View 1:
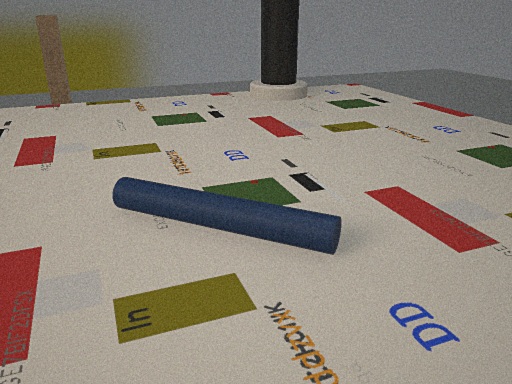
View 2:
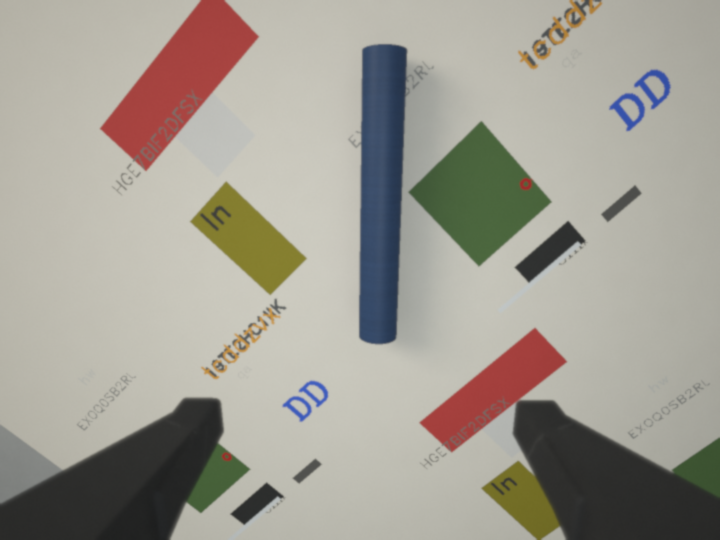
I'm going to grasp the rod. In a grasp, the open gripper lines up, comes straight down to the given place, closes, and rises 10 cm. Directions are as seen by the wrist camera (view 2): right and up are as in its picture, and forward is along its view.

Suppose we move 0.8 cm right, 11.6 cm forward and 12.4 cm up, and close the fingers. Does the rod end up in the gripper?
Yes
